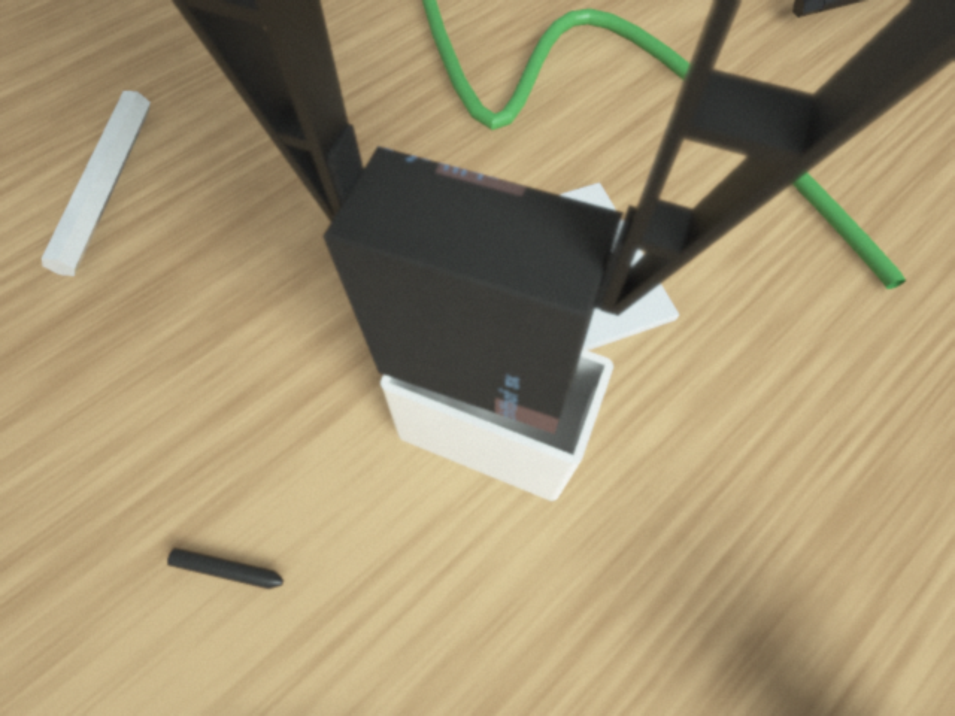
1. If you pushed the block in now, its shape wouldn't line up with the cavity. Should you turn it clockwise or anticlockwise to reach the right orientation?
Turn it clockwise.

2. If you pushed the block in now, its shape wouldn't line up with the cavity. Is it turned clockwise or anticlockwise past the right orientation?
It's turned anticlockwise past it.

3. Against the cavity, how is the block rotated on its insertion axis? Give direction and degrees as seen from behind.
Anticlockwise 2°

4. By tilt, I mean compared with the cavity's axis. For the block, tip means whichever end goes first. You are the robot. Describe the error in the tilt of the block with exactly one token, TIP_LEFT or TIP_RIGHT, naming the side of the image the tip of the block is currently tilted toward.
TIP_RIGHT

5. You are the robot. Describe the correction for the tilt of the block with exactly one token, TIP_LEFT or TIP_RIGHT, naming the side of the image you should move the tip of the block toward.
TIP_LEFT

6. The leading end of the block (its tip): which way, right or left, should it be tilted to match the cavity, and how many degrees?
Left, 2°

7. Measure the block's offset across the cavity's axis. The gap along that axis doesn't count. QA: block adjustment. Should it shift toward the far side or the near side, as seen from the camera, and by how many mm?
Far side, 1.7 mm

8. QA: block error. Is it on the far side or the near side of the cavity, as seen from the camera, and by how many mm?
Near side, 1.7 mm

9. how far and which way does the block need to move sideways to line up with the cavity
4.6 mm right
